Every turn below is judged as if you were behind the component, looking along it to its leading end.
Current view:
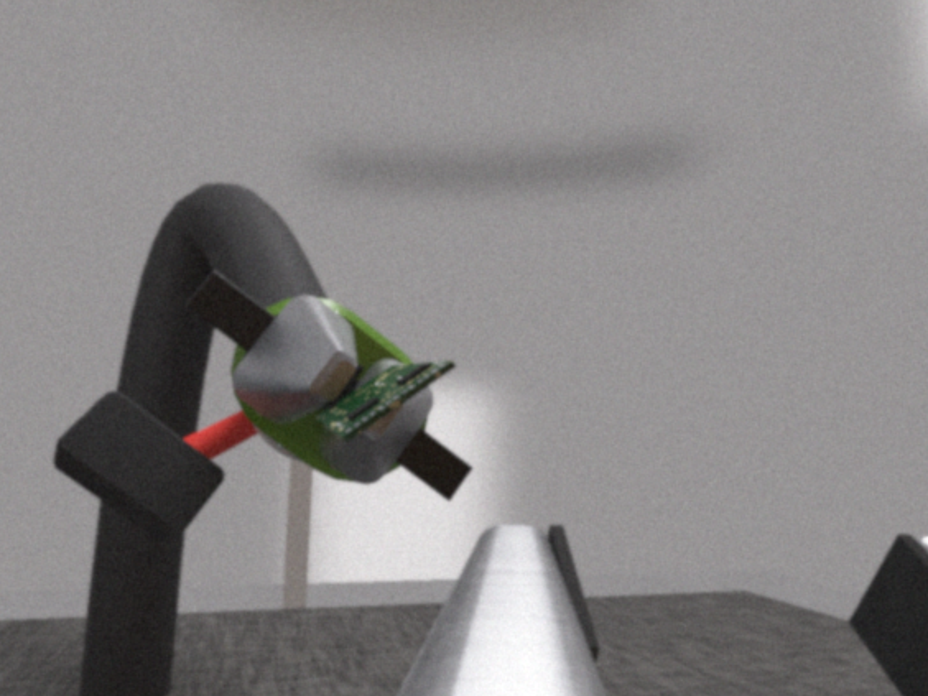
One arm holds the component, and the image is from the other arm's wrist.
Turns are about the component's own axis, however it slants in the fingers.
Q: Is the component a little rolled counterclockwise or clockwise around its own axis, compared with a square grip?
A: Counterclockwise
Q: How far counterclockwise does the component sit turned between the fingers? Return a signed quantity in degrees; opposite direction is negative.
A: 19
